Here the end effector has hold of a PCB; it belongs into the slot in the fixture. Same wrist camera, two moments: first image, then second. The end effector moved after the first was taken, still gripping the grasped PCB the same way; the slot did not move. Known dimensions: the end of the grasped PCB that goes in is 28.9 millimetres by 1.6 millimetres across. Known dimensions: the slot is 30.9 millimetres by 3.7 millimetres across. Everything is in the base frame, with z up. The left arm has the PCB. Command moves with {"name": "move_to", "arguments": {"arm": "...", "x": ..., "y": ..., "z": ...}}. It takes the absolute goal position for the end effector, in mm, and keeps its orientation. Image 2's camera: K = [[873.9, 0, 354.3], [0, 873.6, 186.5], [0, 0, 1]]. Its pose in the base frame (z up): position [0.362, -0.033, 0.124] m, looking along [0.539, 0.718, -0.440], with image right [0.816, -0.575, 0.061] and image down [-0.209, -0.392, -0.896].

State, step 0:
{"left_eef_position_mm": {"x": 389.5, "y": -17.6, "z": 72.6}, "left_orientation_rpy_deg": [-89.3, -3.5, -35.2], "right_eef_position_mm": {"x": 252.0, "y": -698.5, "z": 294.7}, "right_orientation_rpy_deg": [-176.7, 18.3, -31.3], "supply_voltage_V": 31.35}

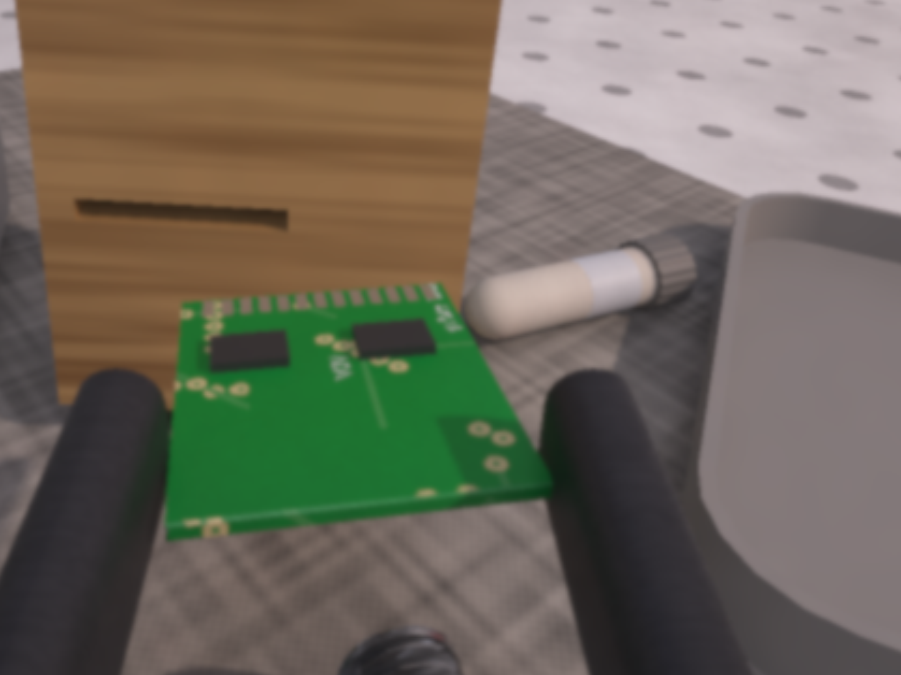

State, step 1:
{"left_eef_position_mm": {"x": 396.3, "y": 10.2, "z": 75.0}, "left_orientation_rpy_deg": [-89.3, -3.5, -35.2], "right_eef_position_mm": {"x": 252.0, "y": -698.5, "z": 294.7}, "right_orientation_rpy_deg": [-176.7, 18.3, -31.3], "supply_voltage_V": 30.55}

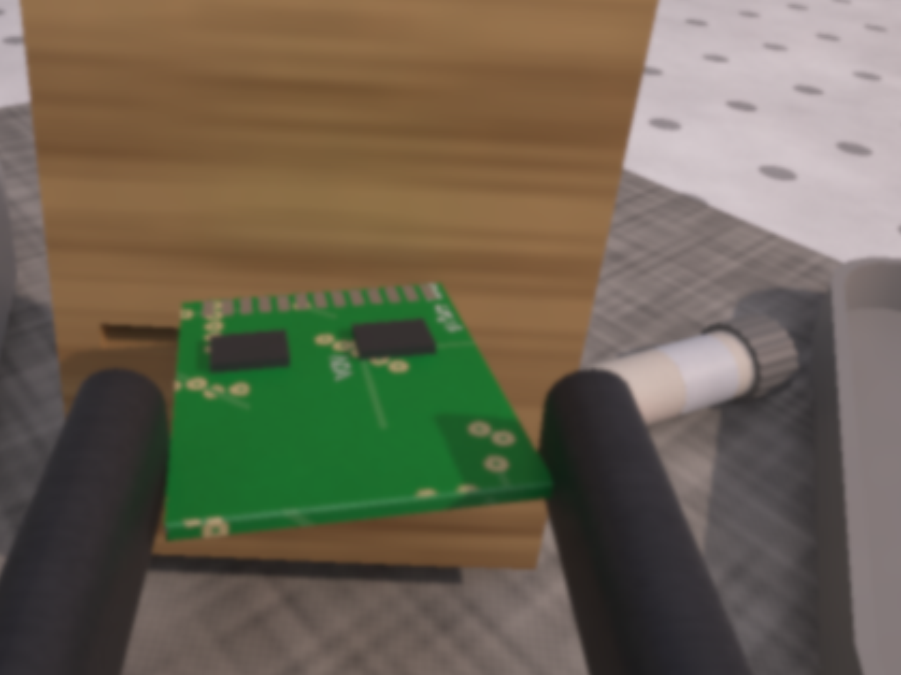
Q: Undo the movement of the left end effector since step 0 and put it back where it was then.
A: {"name": "move_to", "arguments": {"arm": "left", "x": 389.5, "y": -17.6, "z": 72.6}}
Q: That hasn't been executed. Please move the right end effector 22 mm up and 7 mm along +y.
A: {"name": "move_to", "arguments": {"arm": "right", "x": 252.0, "y": -691.5, "z": 316.7}}
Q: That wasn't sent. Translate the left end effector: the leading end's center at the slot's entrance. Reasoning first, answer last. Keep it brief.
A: Now at {"x": 396.3, "y": 10.2, "z": 75.0}
Move by {"x": -5.9, "y": 8.5, "z": -9.3}
x: 396.3 - 5.9 = 390.4
y: 10.2 + 8.5 = 18.7
z: 75.0 - 9.3 = 65.7
So: {"name": "move_to", "arguments": {"arm": "left", "x": 390.4, "y": 18.7, "z": 65.7}}
